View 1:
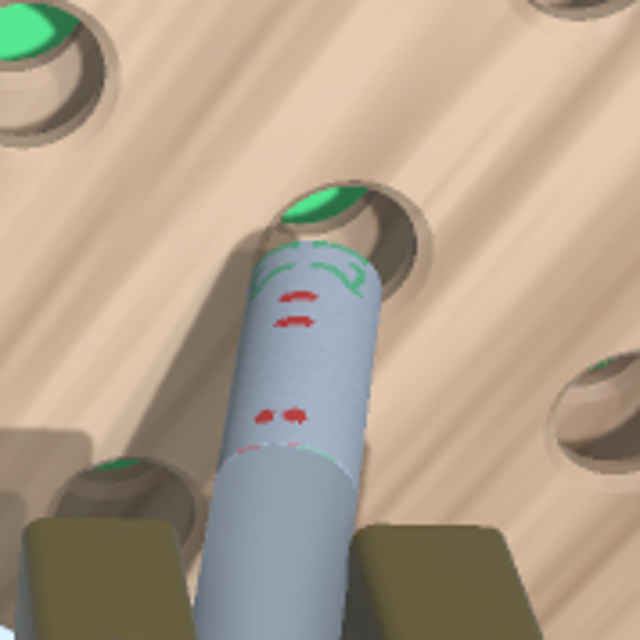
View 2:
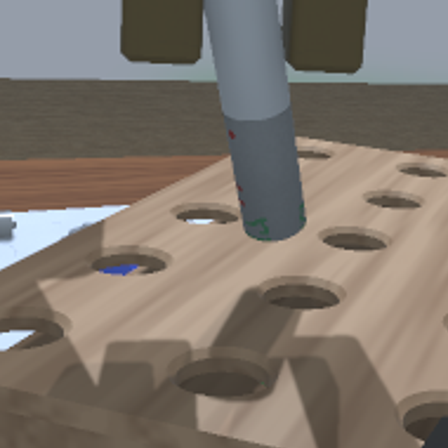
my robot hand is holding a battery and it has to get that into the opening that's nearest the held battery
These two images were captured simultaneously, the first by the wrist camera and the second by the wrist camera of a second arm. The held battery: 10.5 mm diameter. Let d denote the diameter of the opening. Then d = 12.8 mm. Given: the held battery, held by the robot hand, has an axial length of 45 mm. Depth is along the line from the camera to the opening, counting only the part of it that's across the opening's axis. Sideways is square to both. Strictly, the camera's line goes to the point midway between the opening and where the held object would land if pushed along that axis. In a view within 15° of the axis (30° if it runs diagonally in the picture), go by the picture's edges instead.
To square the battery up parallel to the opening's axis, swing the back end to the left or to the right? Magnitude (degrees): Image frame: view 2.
Right, 10°

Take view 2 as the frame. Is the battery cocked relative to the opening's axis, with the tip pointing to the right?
Yes

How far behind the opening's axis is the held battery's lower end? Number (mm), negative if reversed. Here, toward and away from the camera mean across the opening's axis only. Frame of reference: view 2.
2.6

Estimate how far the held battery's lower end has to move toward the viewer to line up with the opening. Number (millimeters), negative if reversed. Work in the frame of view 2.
2.6

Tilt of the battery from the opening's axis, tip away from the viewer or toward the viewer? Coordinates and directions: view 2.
Away

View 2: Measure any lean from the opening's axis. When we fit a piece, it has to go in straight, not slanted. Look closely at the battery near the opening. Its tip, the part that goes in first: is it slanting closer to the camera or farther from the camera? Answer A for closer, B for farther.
B

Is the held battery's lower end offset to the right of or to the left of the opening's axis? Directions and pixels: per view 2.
Left
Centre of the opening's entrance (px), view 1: (343, 260)
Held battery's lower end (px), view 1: (315, 286)
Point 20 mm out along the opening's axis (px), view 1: (387, 386)
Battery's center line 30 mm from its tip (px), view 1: (274, 568)
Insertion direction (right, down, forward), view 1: [0.01, -0.58, 0.81]
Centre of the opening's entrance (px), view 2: (301, 291)
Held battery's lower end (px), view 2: (275, 225)
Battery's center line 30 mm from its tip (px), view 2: (249, 60)
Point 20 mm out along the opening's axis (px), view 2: (309, 177)
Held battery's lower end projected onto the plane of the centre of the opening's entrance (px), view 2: (271, 284)
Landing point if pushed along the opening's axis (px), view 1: (294, 222)

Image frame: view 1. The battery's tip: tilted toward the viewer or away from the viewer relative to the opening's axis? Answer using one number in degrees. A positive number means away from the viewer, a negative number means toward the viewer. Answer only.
-8

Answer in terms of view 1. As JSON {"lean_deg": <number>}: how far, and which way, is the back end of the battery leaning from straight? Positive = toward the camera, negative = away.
{"lean_deg": -8}
